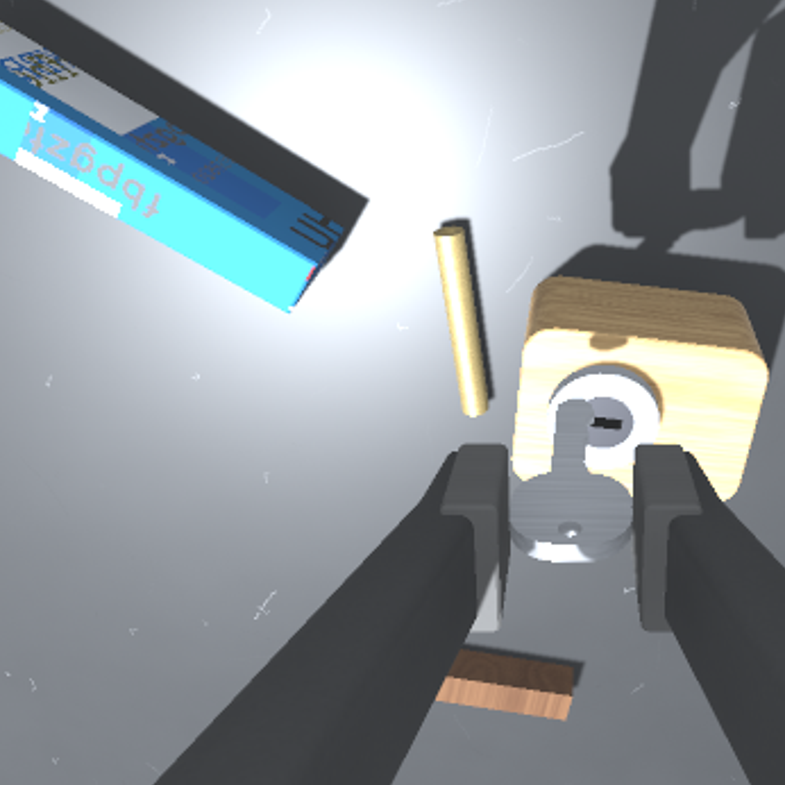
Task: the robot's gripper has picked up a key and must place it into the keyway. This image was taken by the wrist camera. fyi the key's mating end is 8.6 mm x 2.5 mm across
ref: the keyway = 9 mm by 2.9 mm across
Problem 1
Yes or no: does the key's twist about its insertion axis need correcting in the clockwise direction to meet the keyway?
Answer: Yes
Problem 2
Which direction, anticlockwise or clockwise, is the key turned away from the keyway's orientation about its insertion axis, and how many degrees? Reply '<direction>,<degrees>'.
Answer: anticlockwise,7
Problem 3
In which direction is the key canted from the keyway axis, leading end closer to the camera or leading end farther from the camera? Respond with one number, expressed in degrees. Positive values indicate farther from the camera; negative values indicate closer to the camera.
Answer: 2
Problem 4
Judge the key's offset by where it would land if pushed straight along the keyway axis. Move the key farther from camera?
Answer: Yes
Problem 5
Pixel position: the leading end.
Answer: (577, 403)
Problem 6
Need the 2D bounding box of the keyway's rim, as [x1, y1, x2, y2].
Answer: [583, 415, 622, 430]
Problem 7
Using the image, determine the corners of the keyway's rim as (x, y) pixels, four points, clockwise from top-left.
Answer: (584, 415), (622, 419), (620, 430), (583, 425)
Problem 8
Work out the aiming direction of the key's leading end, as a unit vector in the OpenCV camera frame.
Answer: [0.04, -0.46, 0.89]
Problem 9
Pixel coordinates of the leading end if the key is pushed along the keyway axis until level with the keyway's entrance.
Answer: (578, 373)
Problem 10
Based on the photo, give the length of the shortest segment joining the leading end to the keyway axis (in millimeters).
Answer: 14.5
